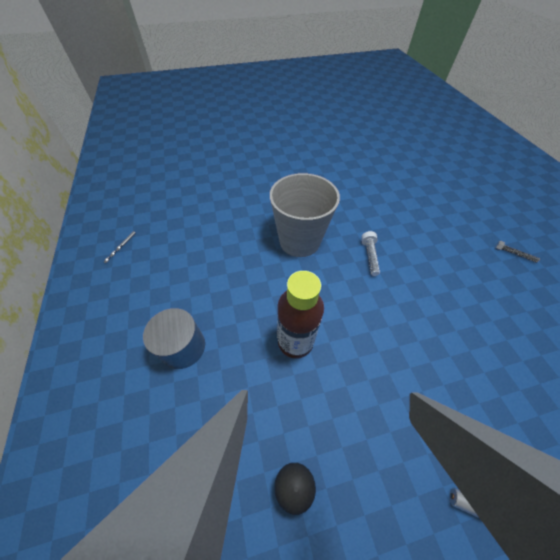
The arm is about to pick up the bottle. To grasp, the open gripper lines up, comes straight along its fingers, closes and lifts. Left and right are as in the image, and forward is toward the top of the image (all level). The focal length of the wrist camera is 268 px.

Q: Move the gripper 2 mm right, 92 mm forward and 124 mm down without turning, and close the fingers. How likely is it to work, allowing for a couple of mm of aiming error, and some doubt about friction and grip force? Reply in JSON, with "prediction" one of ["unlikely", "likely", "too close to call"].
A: {"prediction": "likely"}

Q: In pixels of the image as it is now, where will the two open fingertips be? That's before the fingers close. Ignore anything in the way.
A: (268, 324) and (336, 325)

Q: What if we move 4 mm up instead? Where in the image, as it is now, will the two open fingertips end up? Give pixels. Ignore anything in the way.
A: (246, 402) and (413, 404)

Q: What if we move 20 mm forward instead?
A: (250, 356) and (397, 358)
